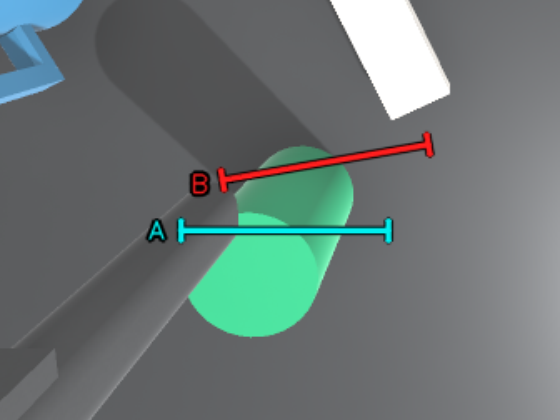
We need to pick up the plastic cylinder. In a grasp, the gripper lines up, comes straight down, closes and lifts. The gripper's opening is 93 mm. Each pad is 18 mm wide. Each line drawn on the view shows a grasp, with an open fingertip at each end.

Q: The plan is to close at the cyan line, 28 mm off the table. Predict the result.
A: It's held firmly, and lifts cleanly.
